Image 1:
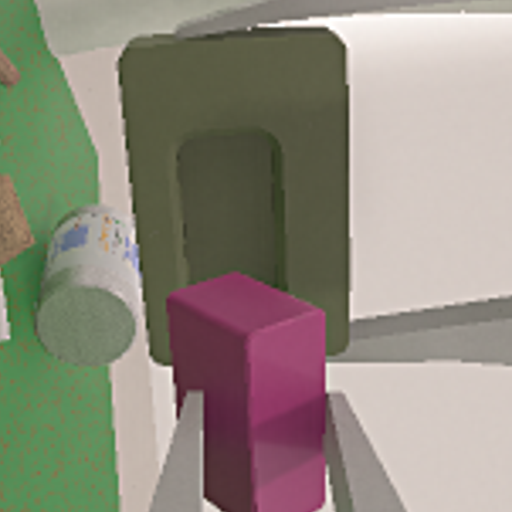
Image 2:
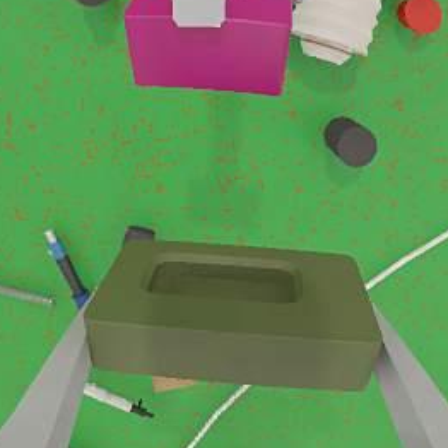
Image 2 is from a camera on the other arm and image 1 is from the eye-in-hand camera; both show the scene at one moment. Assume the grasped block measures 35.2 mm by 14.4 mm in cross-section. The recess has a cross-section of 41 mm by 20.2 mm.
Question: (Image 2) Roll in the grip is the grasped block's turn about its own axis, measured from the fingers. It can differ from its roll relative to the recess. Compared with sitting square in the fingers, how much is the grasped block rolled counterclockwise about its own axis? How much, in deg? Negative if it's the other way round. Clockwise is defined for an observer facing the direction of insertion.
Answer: 4.8

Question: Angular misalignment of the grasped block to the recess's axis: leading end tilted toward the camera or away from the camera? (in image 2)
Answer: away

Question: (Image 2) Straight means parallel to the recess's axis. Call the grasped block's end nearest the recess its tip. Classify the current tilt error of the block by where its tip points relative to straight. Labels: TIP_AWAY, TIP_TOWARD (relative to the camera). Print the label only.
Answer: TIP_AWAY

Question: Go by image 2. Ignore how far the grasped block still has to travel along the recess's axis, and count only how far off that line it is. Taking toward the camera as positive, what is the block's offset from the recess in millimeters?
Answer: -5.1 mm

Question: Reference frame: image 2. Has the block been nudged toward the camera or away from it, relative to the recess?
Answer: Away from it
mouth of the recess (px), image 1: (229,229)
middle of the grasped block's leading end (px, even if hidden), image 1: (210,381)
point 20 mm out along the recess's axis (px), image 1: (231,265)
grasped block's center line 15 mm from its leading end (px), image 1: (267,416)
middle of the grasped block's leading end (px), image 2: (210,72)
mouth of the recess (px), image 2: (222,275)
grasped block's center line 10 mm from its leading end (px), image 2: (210,40)
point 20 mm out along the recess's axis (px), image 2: (225,209)
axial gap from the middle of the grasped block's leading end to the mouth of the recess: 54.8 mm
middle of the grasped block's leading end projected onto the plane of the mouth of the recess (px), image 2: (205,266)
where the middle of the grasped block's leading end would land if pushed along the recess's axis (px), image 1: (209,253)
